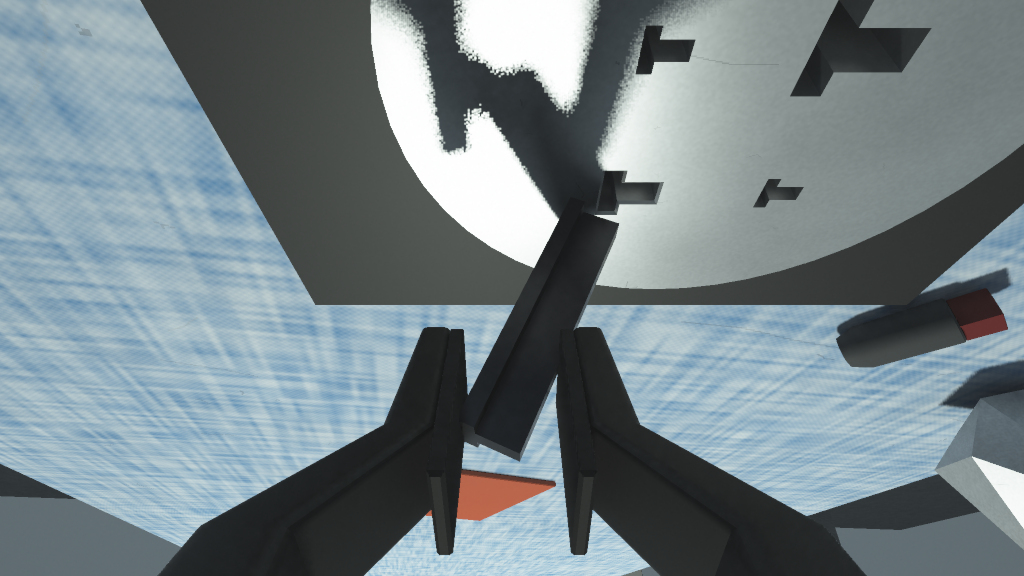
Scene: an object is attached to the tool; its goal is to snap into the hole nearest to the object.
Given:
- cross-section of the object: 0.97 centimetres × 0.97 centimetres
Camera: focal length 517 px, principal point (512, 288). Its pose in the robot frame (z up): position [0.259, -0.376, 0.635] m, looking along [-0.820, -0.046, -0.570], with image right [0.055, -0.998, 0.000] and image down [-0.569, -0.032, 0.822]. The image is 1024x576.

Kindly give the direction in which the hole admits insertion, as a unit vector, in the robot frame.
[0.00, 0.00, -1.00]
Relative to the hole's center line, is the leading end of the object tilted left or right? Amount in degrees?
24° right
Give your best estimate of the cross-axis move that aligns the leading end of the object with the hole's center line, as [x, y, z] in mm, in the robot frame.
[5.6, -5.9, 0.0]
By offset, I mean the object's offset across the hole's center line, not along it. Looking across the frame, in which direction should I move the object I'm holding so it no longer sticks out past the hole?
To the right.
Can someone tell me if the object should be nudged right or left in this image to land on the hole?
It should be nudged right.
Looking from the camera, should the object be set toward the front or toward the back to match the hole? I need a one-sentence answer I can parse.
It should be set toward the front.
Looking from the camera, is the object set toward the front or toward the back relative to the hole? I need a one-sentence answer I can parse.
It is set toward the back.
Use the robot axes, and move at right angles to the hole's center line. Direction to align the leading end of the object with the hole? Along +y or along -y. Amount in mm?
5.9 mm -y
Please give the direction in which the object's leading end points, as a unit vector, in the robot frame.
[0.05, -0.40, -0.91]
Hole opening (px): (629, 193)
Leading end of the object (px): (592, 222)
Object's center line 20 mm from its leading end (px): (553, 306)
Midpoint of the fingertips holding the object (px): (511, 366)
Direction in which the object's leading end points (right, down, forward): [0.41, -0.77, 0.50]
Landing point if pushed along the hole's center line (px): (591, 213)
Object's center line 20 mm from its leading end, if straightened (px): (603, 313)
